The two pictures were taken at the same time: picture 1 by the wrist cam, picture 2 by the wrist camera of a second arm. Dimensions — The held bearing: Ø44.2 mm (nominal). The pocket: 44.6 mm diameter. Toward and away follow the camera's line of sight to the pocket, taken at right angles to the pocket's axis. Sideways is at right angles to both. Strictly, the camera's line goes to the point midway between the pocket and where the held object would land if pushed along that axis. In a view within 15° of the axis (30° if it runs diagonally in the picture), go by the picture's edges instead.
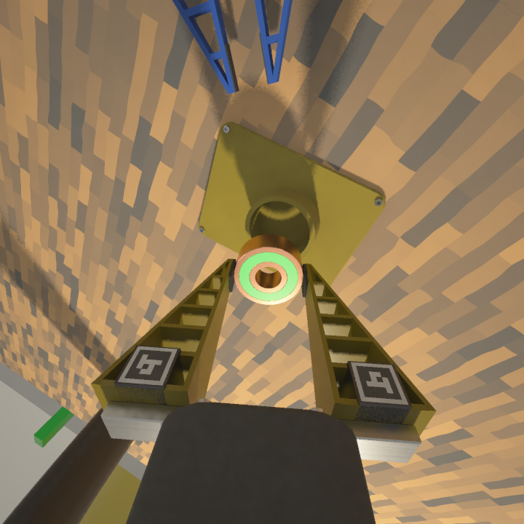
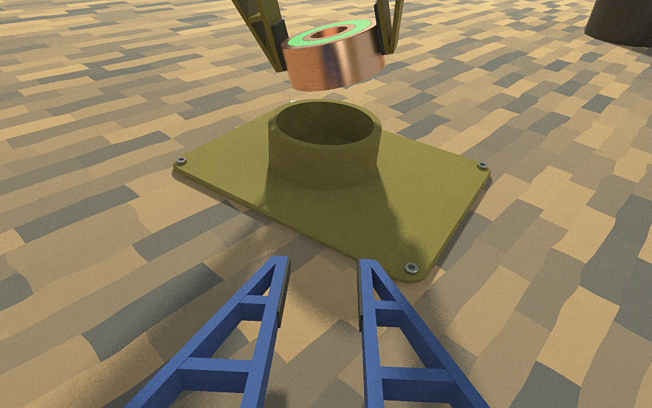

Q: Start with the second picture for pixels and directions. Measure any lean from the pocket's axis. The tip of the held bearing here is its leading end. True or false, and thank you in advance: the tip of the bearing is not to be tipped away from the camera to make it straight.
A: False
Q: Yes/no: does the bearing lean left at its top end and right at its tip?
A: yes
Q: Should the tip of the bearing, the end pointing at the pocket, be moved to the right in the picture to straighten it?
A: No
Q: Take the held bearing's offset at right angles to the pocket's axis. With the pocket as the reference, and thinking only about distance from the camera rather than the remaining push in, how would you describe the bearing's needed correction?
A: Closer to the camera
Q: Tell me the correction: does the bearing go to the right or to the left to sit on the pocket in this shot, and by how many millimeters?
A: To the left, 4.0 millimeters
